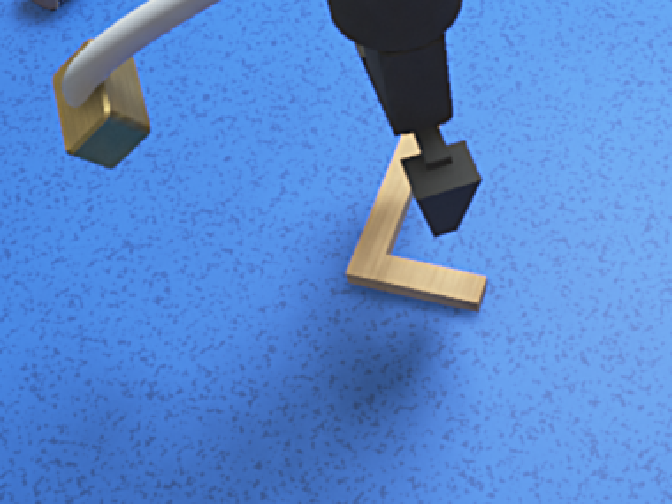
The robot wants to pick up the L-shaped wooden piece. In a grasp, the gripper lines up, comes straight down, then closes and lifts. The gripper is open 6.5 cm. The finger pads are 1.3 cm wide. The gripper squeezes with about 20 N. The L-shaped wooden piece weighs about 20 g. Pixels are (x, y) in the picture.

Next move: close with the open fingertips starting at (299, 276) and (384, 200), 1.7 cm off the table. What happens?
The fingers miss it, and close on air.
